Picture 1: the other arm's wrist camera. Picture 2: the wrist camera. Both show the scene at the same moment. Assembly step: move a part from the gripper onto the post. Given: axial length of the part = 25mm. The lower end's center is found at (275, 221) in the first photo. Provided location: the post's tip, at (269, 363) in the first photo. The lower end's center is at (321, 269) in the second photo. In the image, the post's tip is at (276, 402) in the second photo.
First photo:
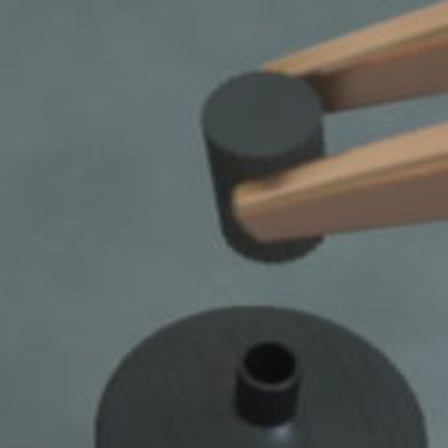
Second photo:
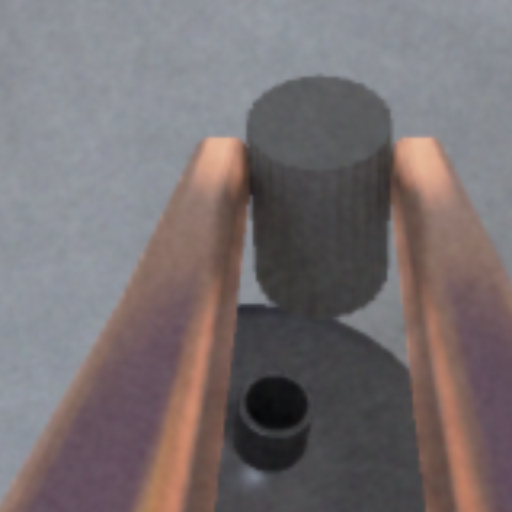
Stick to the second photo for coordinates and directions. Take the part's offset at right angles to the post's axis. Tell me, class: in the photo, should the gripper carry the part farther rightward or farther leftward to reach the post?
It should carry it farther leftward.
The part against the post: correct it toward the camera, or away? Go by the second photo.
toward the camera
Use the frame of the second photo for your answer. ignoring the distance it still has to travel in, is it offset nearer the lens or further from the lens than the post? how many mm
further from the lens, 2.1 mm
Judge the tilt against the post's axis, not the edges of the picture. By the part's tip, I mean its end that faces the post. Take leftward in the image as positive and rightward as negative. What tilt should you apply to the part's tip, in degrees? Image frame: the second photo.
8°
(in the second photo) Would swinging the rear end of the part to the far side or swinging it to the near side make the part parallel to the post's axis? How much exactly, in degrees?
near side, 7°
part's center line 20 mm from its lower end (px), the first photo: (264, 135)
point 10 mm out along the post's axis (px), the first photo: (274, 325)
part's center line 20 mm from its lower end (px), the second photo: (319, 152)
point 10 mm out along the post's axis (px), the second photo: (283, 367)
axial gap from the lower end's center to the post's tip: 31.3 mm
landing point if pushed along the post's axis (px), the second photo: (295, 394)
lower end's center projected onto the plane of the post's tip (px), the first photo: (262, 349)
